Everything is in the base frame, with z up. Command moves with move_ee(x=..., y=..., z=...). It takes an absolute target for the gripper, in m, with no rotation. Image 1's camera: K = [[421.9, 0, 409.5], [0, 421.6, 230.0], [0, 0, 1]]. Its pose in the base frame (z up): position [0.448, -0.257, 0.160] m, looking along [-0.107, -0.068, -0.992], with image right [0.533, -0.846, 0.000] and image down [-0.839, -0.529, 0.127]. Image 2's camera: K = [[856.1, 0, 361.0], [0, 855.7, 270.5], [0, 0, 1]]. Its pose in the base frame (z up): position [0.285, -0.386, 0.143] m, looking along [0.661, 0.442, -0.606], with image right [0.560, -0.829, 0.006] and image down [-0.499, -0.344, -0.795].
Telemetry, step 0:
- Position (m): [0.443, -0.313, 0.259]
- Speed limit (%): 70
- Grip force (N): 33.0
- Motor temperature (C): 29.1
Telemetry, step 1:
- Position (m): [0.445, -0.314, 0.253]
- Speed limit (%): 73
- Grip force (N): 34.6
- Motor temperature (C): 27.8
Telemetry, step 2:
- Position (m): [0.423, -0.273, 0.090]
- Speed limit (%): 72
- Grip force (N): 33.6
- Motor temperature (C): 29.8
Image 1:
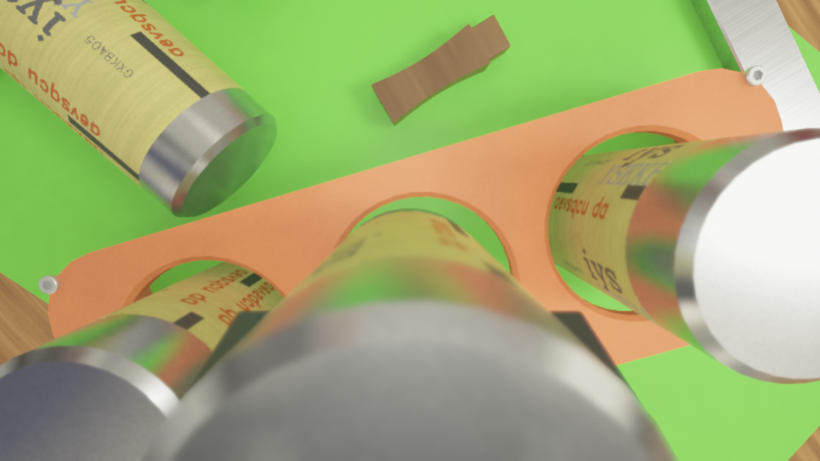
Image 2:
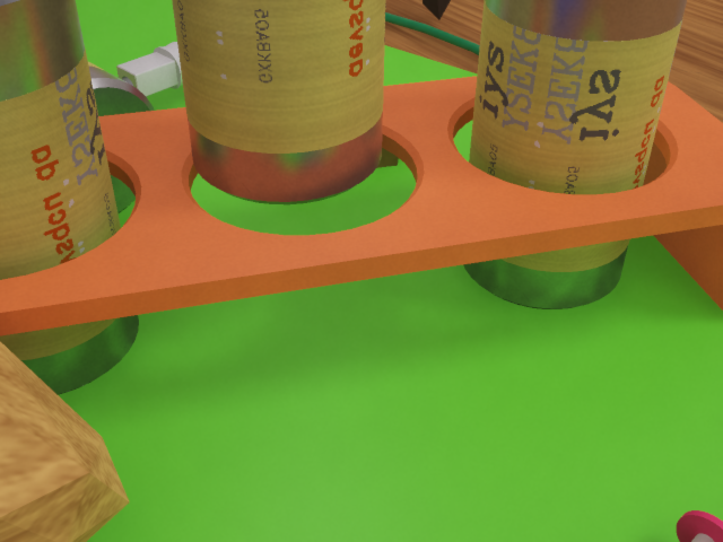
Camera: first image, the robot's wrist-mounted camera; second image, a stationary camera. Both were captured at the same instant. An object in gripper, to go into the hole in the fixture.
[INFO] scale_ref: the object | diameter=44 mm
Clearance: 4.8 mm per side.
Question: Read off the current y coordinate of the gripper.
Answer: -0.273 m
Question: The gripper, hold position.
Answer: move_ee(x=0.423, y=-0.273, z=0.090)
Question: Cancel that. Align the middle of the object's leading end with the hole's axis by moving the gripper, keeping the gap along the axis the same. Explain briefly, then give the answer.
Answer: Now at [0.423, -0.273, 0.090]
Move by [0.000, -0.004, 0.000]
x: 0.423 + 0.000 = 0.423
y: -0.273 - 0.004 = -0.277
z: 0.090 + 0.000 = 0.090
Answer: move_ee(x=0.423, y=-0.277, z=0.090)
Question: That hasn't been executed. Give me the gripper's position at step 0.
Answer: [0.443, -0.313, 0.259]
